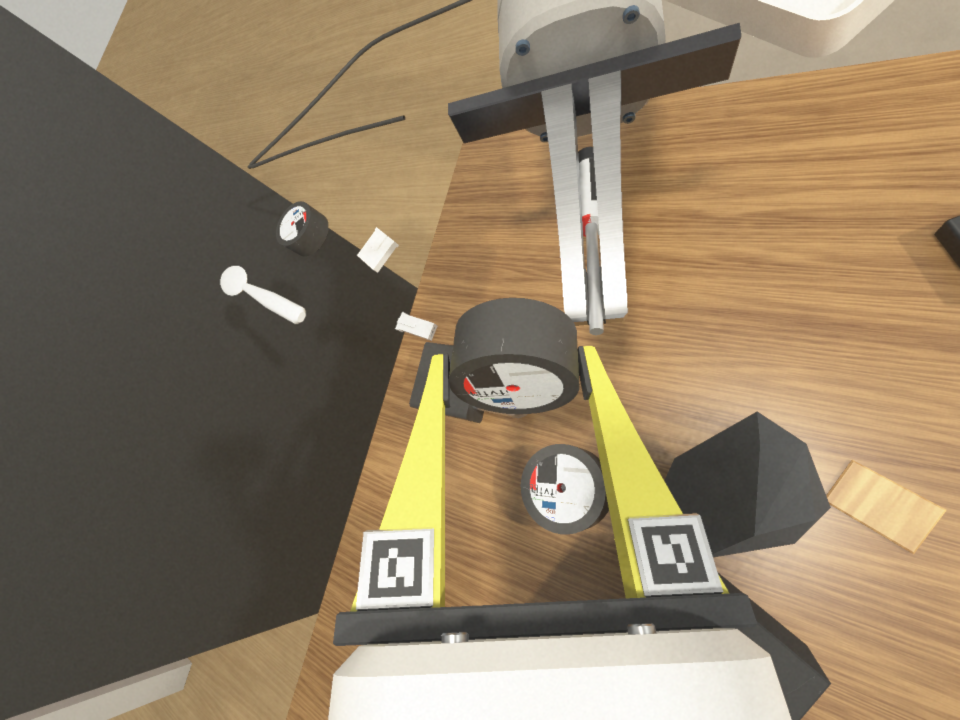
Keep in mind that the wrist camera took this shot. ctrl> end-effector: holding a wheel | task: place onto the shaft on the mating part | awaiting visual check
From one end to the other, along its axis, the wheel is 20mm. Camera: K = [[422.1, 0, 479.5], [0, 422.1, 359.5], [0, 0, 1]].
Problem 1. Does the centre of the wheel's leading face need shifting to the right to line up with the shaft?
Yes
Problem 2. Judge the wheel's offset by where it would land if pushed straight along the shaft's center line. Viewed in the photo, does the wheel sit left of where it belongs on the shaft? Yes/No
Yes
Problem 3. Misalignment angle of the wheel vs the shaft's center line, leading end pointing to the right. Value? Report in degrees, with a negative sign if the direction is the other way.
-1
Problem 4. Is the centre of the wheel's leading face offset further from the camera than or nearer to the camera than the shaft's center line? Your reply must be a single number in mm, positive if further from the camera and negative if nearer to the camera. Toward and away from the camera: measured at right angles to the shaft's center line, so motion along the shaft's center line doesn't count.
0.4
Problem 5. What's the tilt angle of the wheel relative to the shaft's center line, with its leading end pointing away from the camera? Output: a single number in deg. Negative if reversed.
1
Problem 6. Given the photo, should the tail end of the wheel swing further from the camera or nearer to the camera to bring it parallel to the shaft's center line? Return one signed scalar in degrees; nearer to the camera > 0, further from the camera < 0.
-1
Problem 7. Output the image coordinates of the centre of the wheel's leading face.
(515, 334)
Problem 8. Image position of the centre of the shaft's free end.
(596, 331)
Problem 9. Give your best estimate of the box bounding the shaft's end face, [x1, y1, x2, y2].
[589, 327, 603, 335]
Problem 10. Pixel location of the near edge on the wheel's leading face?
(510, 295)
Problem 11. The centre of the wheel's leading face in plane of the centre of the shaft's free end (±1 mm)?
Yes
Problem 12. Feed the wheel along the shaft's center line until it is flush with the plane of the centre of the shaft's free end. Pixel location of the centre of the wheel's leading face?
(515, 332)
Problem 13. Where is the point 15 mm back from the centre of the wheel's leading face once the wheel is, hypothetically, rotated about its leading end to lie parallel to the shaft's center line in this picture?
(512, 375)
